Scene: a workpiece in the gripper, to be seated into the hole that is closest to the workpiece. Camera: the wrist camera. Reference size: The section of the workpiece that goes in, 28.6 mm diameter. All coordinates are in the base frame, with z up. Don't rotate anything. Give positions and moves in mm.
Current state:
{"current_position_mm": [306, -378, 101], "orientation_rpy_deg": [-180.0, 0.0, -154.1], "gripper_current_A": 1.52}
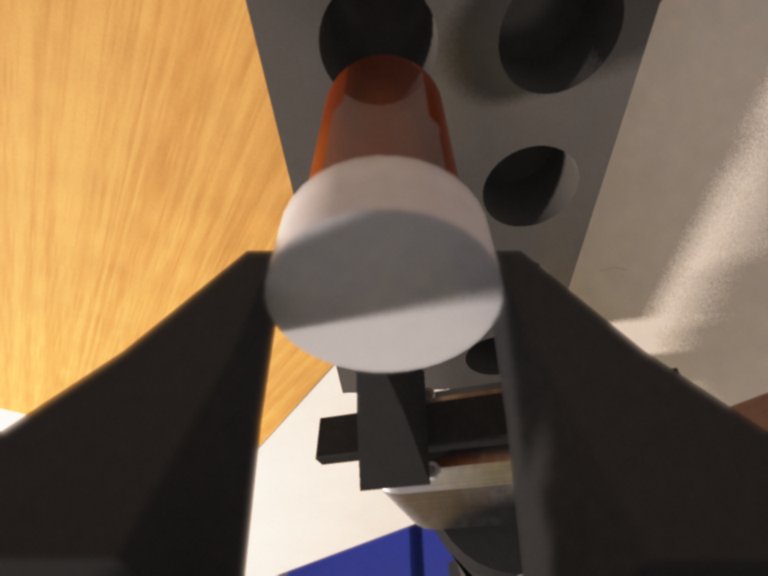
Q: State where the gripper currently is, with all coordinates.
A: [306, -378, 101]
